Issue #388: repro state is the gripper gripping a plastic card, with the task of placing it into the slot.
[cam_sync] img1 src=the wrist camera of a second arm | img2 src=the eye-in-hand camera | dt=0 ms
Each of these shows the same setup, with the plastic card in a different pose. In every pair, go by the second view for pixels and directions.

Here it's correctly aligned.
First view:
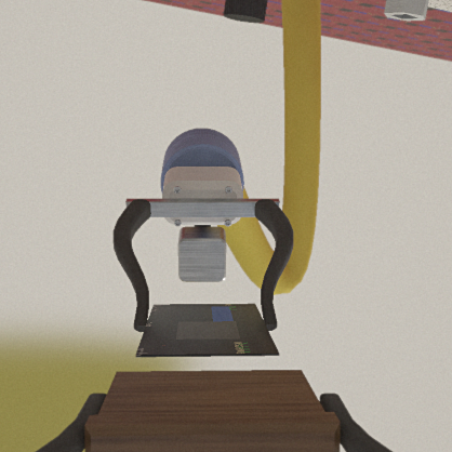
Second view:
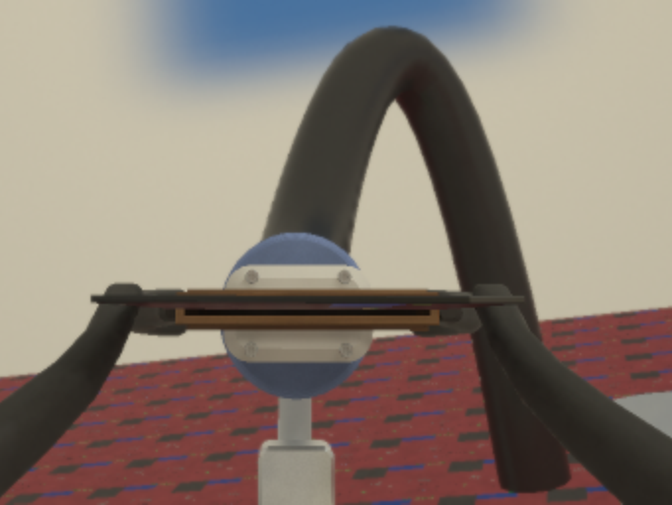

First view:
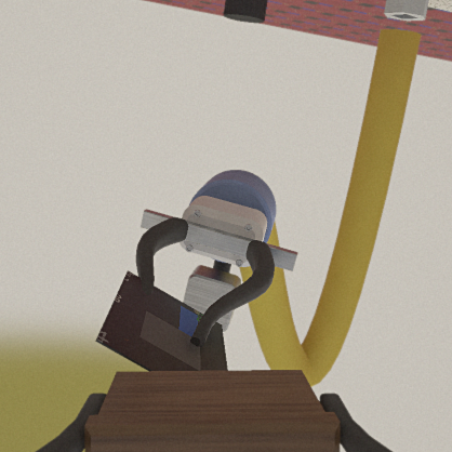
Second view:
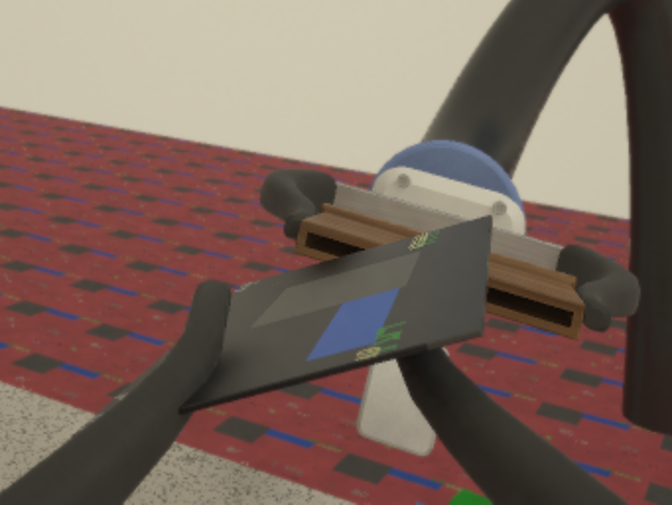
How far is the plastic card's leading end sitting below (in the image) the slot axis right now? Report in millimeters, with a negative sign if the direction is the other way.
-5.5
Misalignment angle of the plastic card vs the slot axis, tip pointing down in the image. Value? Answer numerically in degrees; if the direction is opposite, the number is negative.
-6
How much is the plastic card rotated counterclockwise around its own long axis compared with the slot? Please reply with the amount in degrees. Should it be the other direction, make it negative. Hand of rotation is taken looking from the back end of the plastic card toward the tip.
31
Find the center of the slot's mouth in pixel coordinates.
[434, 278]
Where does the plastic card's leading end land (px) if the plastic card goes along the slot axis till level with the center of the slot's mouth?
[368, 249]

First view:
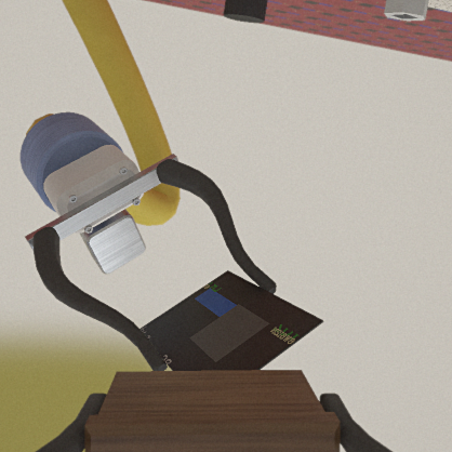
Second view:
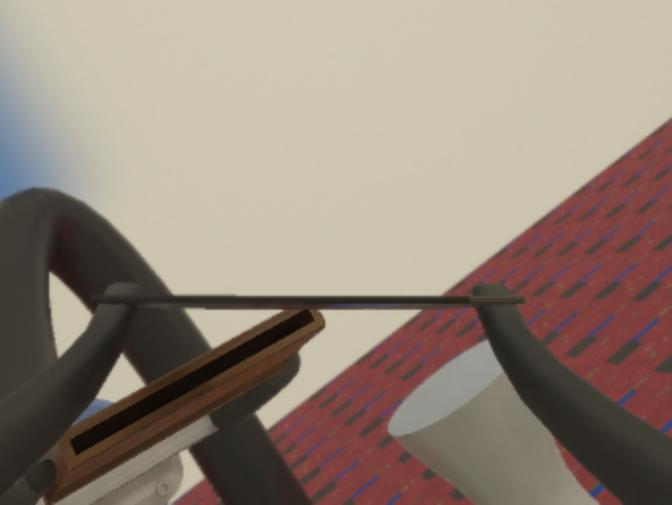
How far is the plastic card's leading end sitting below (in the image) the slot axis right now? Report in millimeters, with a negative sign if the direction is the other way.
-10.7
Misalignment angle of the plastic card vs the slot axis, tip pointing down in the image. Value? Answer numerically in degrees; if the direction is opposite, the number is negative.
-14
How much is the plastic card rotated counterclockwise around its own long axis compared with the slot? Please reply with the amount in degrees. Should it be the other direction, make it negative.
-28
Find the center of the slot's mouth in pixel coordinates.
[199, 376]
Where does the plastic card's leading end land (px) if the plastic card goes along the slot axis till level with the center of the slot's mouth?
[284, 327]
